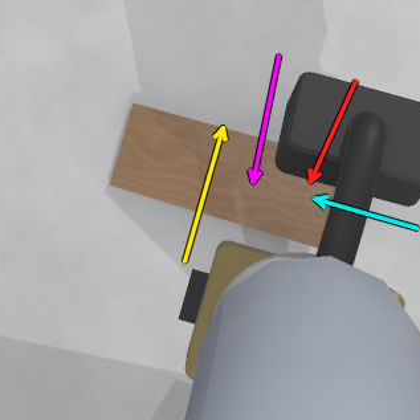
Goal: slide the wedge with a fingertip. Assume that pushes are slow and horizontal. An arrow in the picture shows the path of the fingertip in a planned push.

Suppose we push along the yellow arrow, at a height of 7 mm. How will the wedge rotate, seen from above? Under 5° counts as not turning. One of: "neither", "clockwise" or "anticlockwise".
clockwise
